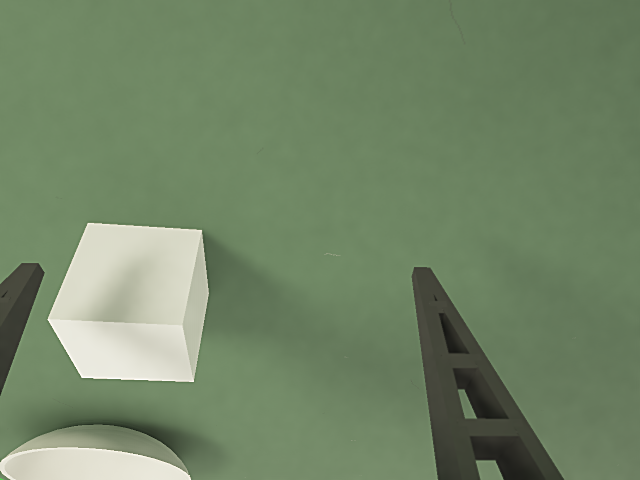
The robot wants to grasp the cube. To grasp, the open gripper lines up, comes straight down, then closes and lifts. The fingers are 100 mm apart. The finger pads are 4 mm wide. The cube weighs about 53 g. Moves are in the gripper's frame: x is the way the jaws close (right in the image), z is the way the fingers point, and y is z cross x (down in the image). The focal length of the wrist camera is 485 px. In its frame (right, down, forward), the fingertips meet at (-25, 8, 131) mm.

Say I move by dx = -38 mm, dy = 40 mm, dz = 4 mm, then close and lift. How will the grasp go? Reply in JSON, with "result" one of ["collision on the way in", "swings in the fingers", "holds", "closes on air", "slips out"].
{"result": "holds"}

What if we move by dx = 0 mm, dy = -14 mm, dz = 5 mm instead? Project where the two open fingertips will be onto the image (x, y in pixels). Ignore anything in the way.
(26, 219) and (419, 224)
